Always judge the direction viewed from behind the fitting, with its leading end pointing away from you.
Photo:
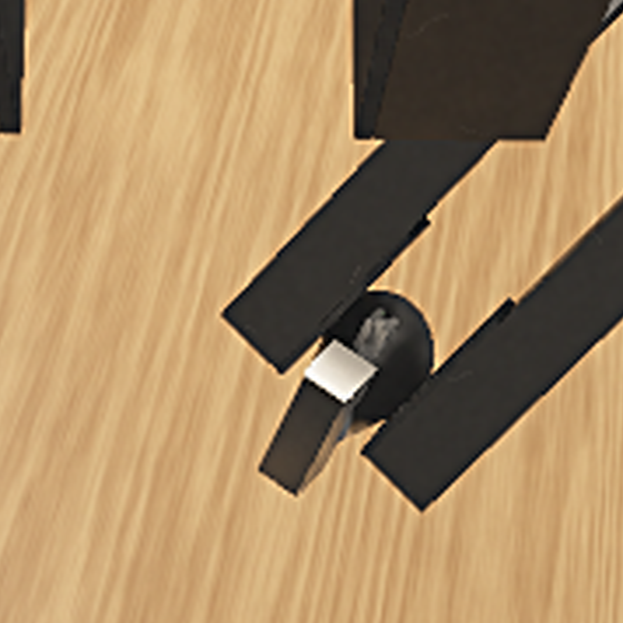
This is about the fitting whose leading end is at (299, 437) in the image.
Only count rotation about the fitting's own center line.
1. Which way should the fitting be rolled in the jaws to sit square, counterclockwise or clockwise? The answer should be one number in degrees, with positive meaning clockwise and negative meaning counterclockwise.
-13
